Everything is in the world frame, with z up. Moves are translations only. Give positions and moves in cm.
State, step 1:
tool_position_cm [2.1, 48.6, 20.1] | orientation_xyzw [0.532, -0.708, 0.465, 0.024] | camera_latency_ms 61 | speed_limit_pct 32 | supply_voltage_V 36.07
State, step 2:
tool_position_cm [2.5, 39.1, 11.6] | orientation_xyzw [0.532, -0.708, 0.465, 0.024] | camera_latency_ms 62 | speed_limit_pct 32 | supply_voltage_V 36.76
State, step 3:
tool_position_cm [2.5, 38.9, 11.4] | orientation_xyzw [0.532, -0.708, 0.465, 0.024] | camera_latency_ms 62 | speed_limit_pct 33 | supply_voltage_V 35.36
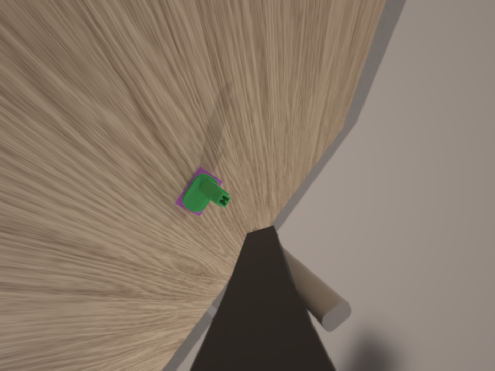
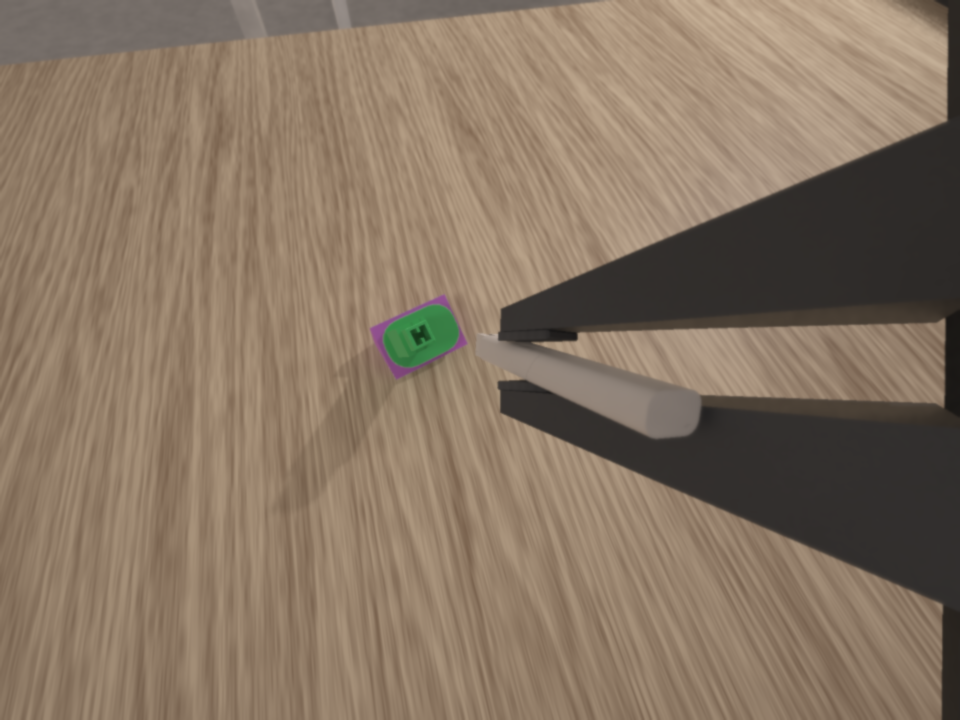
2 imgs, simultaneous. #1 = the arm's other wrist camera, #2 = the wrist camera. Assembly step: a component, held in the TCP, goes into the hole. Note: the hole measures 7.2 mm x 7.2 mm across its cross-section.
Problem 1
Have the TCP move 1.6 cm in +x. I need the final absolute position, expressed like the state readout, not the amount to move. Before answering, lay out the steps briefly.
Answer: Now at [2.5, 38.9, 11.4]
Move by [1.6, 0.0, 0.0]
x: 2.5 + 1.6 = 4.1
y: 38.9 + 0.0 = 38.9
z: 11.4 + 0.0 = 11.4
So: [4.1, 38.9, 11.4]
